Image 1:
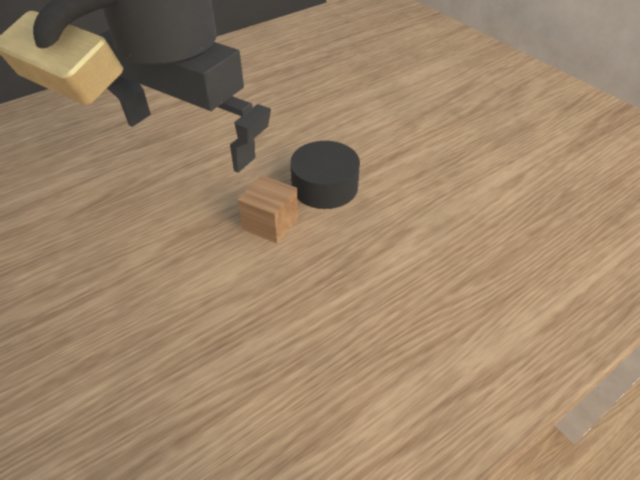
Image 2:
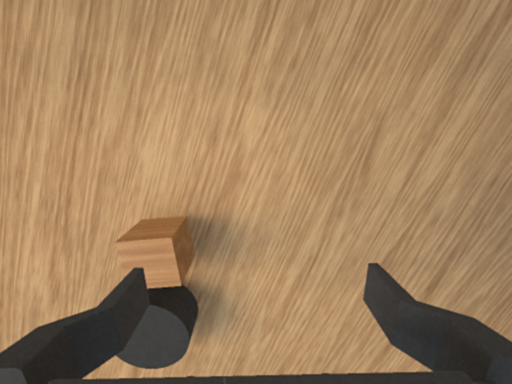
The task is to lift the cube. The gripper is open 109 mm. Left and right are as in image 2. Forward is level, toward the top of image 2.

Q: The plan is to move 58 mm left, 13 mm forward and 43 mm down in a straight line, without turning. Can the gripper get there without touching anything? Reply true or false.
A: true
